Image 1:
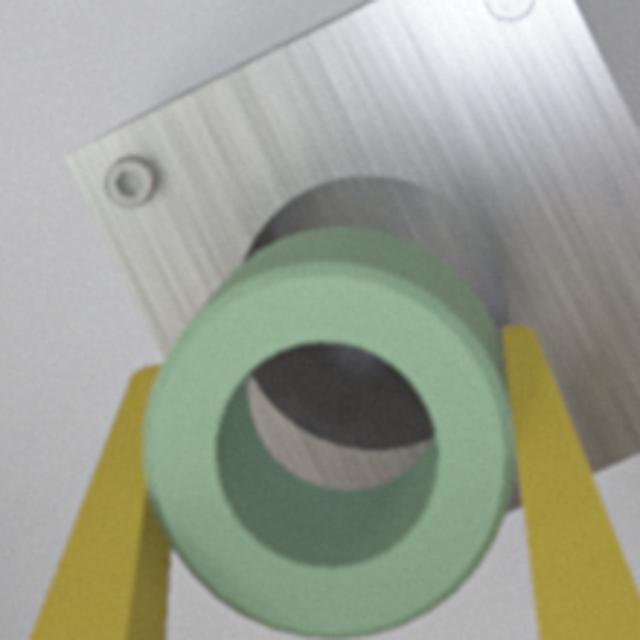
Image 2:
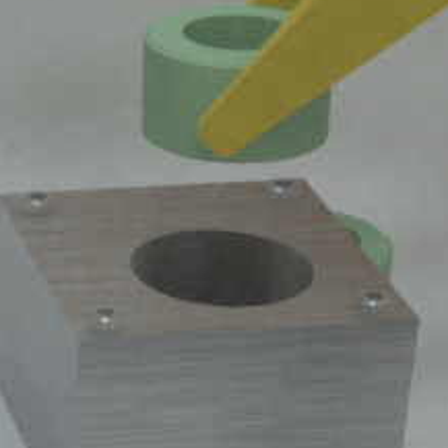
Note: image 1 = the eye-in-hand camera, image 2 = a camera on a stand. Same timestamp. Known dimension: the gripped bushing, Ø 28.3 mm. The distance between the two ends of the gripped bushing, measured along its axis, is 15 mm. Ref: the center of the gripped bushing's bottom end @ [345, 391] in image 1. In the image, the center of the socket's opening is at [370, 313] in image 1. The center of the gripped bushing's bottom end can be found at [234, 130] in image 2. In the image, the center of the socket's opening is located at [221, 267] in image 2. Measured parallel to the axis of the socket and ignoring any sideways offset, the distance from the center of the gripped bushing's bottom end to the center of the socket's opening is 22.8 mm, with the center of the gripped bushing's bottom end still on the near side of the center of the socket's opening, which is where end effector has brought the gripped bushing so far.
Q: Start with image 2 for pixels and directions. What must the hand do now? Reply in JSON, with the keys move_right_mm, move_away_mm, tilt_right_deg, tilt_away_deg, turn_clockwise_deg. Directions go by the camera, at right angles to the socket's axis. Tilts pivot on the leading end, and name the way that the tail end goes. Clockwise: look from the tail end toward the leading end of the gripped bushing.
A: {"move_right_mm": 0.0, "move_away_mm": 0.0, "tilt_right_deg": 2, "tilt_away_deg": -1, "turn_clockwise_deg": 0}
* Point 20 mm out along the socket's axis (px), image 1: [349, 379]
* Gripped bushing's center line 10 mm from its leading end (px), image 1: [333, 430]
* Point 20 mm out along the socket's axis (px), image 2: [232, 147]
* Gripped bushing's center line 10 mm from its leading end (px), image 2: [237, 67]
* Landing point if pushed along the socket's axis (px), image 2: [221, 267]
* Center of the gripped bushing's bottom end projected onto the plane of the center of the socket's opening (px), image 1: [370, 313]
